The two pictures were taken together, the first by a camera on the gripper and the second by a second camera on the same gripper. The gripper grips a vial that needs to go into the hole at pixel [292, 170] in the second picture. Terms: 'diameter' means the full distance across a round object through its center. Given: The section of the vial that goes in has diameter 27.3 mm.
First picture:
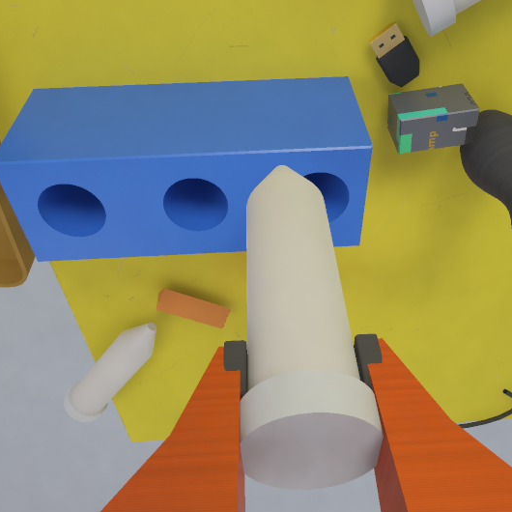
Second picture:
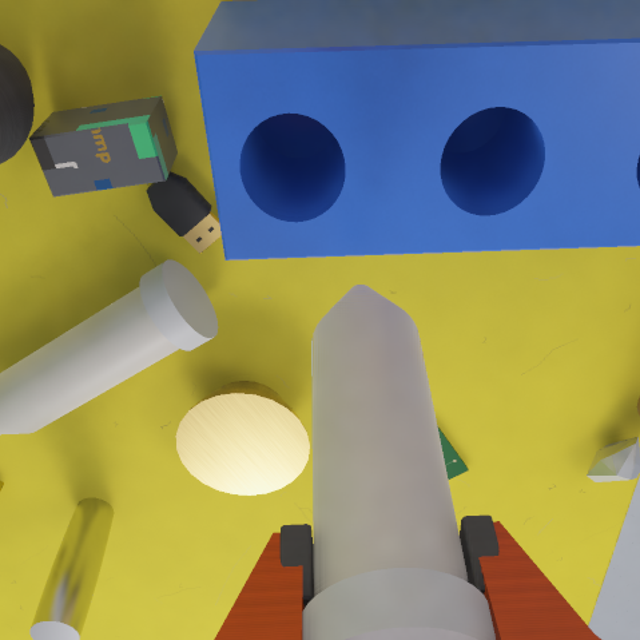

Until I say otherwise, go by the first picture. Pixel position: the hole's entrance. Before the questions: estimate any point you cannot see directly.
[317, 200]

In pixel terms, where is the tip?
[281, 173]

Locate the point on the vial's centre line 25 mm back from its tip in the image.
[285, 210]

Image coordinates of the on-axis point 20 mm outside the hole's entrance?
[322, 228]

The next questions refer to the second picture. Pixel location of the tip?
[360, 295]

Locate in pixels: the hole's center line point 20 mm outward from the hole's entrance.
[290, 199]

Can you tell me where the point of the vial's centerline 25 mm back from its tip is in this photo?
[365, 347]

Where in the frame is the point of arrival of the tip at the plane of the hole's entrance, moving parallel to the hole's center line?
[357, 263]

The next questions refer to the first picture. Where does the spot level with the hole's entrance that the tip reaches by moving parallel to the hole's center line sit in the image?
[278, 146]

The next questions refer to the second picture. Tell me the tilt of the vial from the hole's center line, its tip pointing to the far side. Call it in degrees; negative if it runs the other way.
-2

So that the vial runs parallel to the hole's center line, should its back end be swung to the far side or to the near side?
near side

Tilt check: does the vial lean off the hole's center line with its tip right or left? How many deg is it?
1° left

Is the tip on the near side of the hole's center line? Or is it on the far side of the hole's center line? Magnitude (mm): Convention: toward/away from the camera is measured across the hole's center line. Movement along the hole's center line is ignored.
26.7 mm to the far side

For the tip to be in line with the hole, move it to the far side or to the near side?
near side

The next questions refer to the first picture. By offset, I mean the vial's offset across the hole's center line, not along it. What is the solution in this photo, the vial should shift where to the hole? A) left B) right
B

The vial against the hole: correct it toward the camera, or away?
away

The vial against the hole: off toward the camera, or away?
toward the camera

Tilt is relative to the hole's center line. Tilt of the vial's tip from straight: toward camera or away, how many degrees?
Away, 2°
